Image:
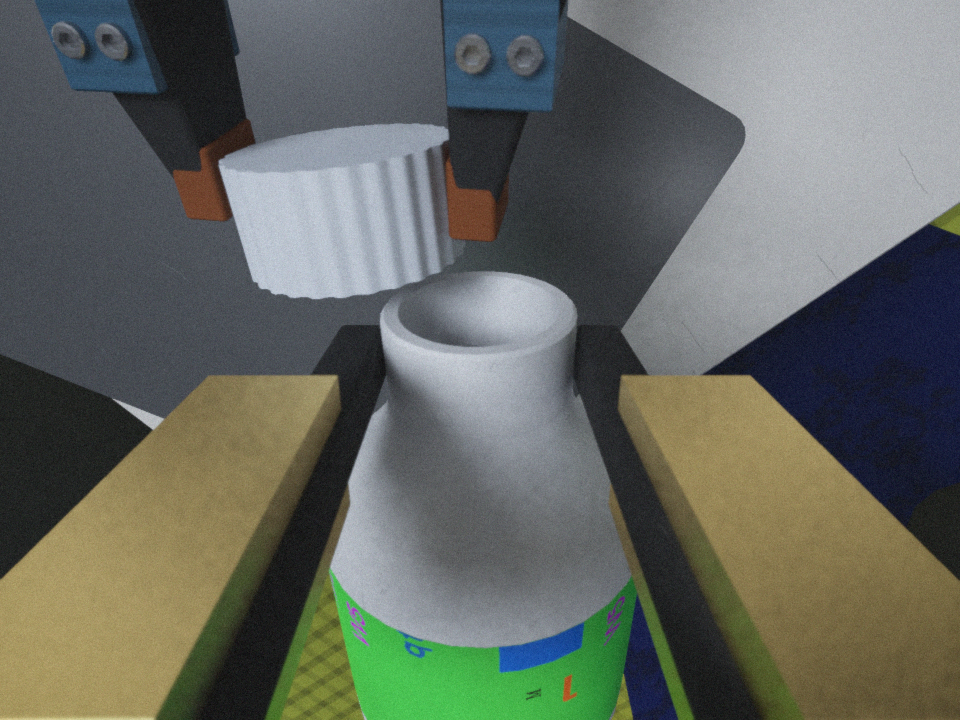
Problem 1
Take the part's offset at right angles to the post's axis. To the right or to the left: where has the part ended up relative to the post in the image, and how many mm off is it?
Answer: To the left, 24.8 mm
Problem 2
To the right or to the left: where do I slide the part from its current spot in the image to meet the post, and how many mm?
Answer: To the right, 24.8 mm
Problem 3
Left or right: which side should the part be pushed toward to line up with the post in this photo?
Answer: right
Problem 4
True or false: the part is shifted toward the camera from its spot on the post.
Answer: False
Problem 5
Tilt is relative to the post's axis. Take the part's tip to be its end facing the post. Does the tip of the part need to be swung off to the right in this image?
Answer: No.
